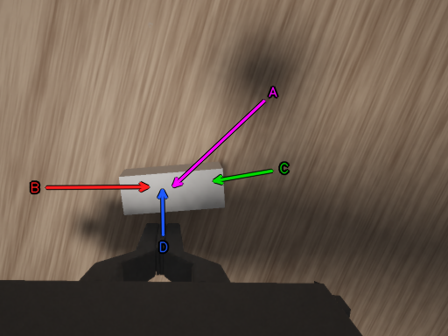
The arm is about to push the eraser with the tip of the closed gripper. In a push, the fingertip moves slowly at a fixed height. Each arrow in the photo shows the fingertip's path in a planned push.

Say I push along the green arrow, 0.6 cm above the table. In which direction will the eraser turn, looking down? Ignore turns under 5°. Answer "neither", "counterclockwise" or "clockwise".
neither
